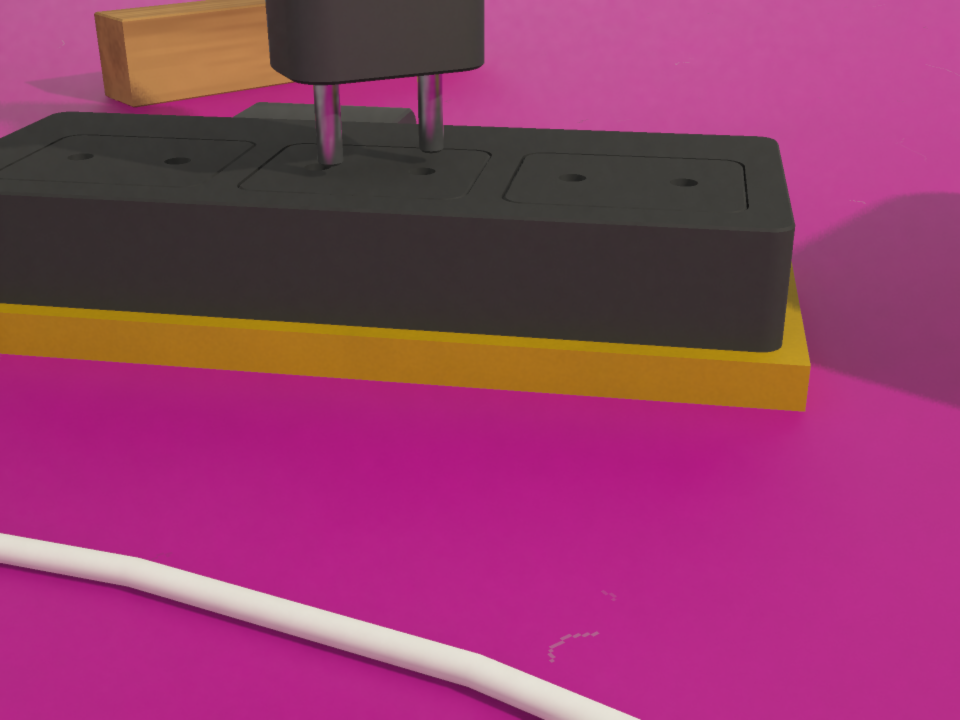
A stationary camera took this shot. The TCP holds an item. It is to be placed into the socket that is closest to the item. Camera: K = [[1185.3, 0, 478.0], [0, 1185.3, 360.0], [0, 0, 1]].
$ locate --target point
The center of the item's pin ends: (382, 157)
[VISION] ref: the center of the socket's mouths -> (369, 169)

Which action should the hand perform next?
Roll the item 36° clockwise, as seen from its rear end. Move the item 2.3 mm to the left and 0.6 mm further from the camera. Then slide it straight in.
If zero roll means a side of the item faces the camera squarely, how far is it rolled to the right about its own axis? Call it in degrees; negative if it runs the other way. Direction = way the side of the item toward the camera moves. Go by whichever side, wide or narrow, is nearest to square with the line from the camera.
21
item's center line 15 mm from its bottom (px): (378, 71)
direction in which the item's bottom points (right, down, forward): [0.01, 0.91, 0.42]
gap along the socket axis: 2.2 mm
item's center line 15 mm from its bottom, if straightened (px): (378, 71)
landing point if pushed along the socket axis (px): (382, 169)
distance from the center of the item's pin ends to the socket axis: 2.4 mm
